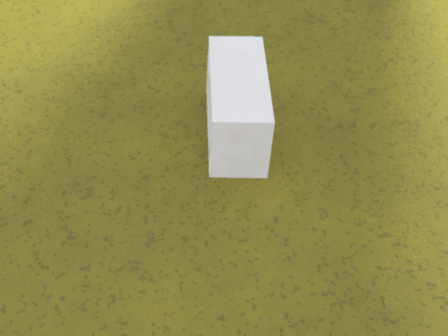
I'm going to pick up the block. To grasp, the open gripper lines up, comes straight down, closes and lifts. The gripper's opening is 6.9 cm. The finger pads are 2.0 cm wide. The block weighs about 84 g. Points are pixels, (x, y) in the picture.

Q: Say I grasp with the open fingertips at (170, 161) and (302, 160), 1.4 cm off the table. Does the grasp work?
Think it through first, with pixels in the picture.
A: Way in: clear.
The fingers overlap it by 2.5 cm from their tips.
Width at the pads: 3.1 cm
Once gripped, the pads press on it head-on.
Weight: about 84 g
Center of mass: (236, 104), 3.6 cm horizontally from the middle of where it's gripped
The pads can hold that.
Answer: Yes.
